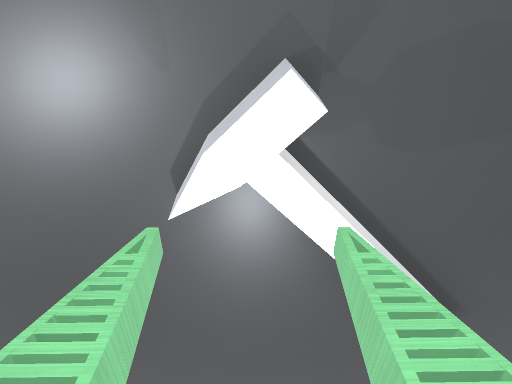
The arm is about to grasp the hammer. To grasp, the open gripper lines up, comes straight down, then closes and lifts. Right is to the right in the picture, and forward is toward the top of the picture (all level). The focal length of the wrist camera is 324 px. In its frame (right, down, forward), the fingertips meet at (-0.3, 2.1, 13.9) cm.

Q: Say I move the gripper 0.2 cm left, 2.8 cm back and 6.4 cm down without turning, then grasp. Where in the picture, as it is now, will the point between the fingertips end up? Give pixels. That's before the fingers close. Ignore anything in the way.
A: (246, 209)

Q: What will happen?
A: A finger hits the hammer on the way in.

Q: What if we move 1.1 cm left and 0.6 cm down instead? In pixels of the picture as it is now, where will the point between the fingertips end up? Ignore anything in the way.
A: (223, 232)

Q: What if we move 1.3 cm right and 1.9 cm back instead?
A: (276, 271)

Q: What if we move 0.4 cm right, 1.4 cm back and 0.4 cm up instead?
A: (258, 270)

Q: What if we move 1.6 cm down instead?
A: (248, 217)

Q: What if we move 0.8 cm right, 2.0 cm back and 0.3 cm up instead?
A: (267, 278)

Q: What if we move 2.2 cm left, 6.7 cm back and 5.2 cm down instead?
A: (217, 266)

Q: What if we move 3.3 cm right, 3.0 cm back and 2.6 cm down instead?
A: (309, 250)
